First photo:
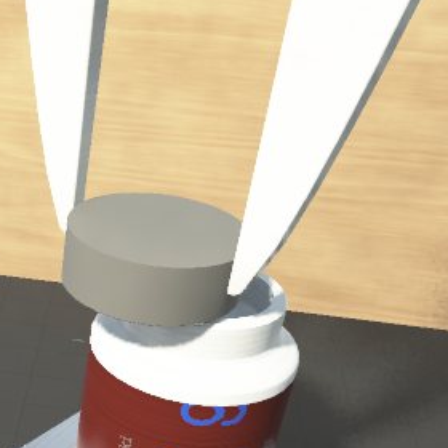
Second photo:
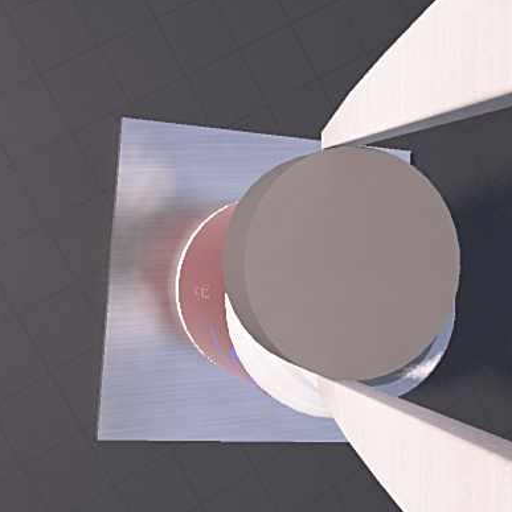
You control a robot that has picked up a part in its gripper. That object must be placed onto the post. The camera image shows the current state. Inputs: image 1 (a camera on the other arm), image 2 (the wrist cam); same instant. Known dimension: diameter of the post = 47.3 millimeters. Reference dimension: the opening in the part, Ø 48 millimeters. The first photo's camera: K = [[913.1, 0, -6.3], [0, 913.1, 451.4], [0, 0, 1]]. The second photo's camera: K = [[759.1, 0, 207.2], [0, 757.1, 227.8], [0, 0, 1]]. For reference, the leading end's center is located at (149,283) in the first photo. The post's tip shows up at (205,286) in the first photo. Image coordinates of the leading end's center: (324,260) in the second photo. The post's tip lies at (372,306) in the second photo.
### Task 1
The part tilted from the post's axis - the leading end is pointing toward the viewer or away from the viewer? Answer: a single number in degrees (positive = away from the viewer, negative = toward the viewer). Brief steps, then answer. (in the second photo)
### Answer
Leading end at (324,260)
10 mm back along its center line: (342,262)
If it were straight, that would be at (342,262)
The difference has a component of 0.1 px toward the viewer
At about 4.11 px/mm, that's 0.1 / 4.11 = 0.0 mm
Its rear end leans asin(0.0 / 10) = 0° that way
Final answer: 0
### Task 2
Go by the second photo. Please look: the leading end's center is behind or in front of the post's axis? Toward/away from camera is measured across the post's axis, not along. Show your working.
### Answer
The second photo: leading end at (324,260), post at (372,306)
The first photo: leading end at (149,283), post at (205,286)
Let g be the gap along the axis, d the offset away from the second photo's camera, and s the offset downward in the second photo
s ≈ -9.5 mm
In the second photo it looks -12.6 mm out along the axis: 0.46 g + 0.89 d + 0.05 s = -12.6
In the first photo it looks -1.8 mm out along the axis: 0.91 g + 0.37 d - 0.21 s = -1.8
Solving: g = 1.7 mm, d = -14.5 mm
Final answer: In front
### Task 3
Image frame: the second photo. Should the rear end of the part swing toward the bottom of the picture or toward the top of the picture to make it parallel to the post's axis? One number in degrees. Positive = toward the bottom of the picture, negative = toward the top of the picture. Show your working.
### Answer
Leading end at (324,260)
10 mm back along its center line: (342,262)
If it were straight, that would be at (342,262)
The difference has a component of 0.0 px toward the bottom of the picture
At about 4.44 px/mm, that's 0.0 / 4.44 = 0.0 mm
Its rear end leans asin(0.0 / 10) = 0° that way
Final answer: 0
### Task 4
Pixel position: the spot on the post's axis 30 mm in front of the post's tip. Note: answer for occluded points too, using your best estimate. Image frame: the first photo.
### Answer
(226,185)
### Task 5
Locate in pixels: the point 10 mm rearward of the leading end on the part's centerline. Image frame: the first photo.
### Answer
(155,250)
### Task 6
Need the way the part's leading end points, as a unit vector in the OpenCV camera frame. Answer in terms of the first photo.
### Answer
[-0.05, 0.80, 0.60]
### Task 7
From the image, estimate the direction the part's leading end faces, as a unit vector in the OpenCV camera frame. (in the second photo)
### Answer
[-0.25, 0.02, 0.97]
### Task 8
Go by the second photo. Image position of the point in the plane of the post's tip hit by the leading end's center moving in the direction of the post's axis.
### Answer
(321,260)
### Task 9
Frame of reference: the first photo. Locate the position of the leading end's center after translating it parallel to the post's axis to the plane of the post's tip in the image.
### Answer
(148,288)
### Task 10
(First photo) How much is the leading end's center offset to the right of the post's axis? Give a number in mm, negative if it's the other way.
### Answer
-15.8
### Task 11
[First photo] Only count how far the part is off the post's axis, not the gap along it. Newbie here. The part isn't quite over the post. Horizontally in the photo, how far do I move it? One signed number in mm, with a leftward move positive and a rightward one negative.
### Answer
-15.8 mm
